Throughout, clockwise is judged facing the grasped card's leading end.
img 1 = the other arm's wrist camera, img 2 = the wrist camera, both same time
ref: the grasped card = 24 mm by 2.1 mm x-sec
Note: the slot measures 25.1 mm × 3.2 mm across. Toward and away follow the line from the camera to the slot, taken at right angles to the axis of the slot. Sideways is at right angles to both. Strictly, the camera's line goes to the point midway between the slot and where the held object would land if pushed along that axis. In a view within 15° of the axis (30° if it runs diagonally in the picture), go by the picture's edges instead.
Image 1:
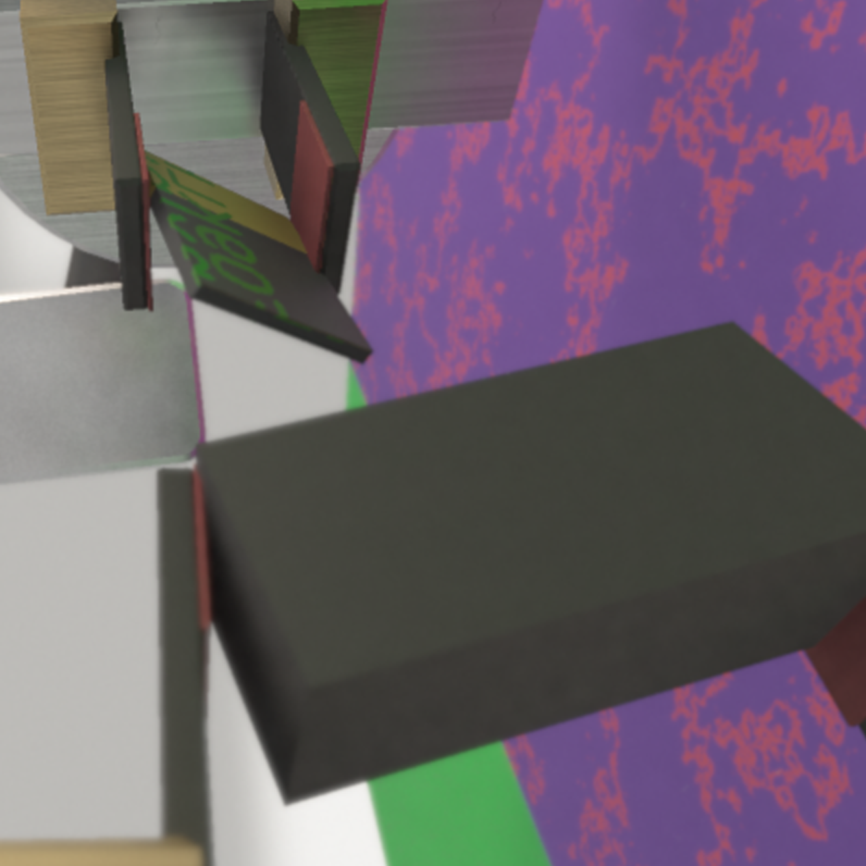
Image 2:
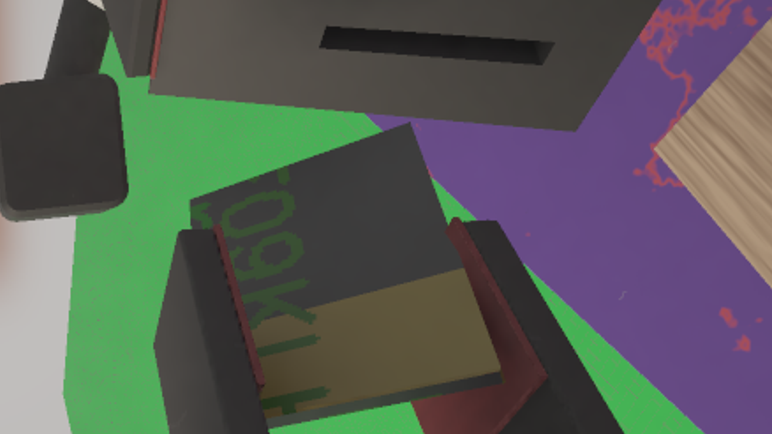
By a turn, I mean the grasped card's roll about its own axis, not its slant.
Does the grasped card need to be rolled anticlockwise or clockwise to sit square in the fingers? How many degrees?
32° anticlockwise
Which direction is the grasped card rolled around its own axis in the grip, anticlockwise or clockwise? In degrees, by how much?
32° clockwise
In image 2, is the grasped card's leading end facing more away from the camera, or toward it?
away
